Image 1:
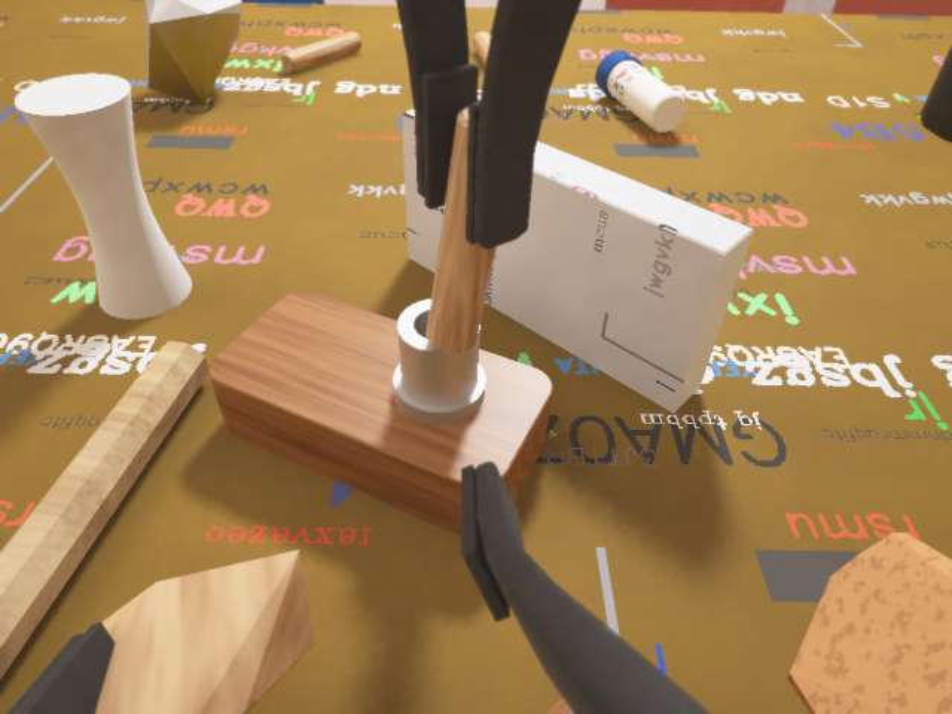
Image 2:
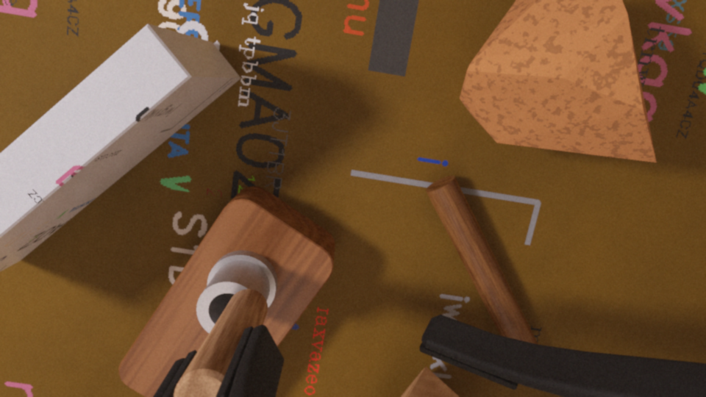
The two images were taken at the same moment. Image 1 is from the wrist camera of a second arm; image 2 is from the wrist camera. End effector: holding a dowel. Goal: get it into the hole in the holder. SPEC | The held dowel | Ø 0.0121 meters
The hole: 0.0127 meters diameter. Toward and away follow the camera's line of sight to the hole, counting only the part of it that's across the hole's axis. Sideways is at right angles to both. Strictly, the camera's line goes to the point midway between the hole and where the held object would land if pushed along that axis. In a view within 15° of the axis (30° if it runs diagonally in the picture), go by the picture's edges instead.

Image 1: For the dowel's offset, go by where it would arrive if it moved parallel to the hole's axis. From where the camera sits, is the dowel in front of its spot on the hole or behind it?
in front

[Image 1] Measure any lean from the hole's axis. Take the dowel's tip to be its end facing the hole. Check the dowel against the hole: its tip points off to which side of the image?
Left

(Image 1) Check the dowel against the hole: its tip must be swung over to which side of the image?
Right
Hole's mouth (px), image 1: [438, 323]
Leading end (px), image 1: [451, 338]
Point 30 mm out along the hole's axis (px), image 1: [437, 217]
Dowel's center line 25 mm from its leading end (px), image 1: [466, 252]
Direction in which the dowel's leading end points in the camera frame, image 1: [-0.15, 0.72, 0.68]
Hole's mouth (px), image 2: [228, 311]
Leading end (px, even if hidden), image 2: [248, 306]
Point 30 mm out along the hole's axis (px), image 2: [200, 365]
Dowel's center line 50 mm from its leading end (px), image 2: [210, 385]
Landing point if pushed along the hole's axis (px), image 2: [249, 305]
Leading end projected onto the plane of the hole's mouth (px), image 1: [451, 341]

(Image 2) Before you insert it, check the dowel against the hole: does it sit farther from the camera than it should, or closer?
Closer

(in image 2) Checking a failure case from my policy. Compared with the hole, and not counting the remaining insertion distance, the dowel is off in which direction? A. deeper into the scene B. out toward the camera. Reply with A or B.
B

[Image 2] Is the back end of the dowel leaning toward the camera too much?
Yes

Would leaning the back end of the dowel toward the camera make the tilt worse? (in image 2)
Yes
